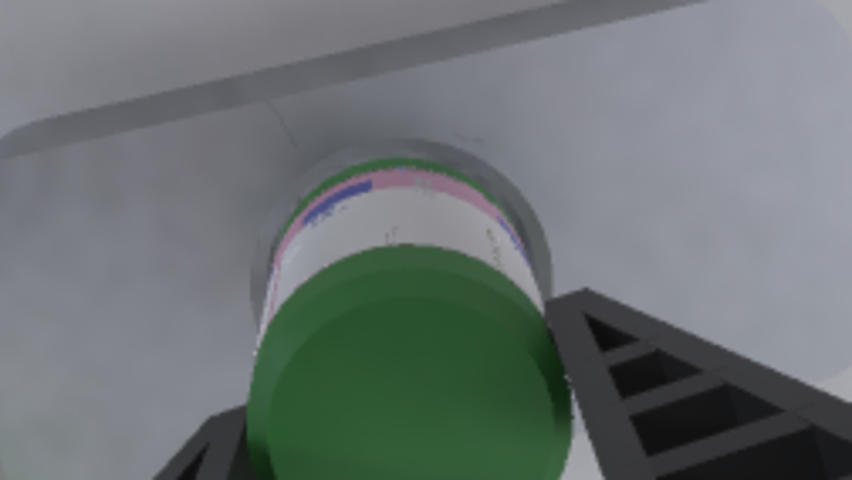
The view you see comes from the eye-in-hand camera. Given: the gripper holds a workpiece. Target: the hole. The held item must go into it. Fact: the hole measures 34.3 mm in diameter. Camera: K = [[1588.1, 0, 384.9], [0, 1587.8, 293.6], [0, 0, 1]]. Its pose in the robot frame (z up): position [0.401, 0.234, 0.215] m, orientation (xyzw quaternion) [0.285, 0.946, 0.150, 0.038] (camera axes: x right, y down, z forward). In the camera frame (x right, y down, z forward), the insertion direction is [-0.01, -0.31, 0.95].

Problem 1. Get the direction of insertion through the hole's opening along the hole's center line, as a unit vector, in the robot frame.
[0.00, 0.00, -1.00]

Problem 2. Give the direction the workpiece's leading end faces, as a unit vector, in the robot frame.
[0.00, 0.00, -1.00]

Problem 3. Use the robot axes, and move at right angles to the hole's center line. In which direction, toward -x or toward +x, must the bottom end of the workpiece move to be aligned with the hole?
+x

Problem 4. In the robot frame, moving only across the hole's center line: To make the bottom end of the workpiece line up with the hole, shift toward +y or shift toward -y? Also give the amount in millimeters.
+y, 5 mm

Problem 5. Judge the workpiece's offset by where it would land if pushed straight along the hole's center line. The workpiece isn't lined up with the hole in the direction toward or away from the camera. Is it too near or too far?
Too near

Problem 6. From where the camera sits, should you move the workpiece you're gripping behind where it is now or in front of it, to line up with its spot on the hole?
Behind
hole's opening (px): x=401, y=287
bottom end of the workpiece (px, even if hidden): x=398, y=277
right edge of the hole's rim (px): x=537, y=276
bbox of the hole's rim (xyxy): [266, 154, 537, 412]
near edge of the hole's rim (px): x=391, y=154
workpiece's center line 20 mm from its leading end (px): x=403, y=332
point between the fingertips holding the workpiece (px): x=410, y=391
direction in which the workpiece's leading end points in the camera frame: [-0.01, -0.31, 0.95]
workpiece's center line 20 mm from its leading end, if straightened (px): x=403, y=332
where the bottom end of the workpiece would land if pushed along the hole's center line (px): x=396, y=248
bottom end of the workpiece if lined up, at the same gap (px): x=404, y=317
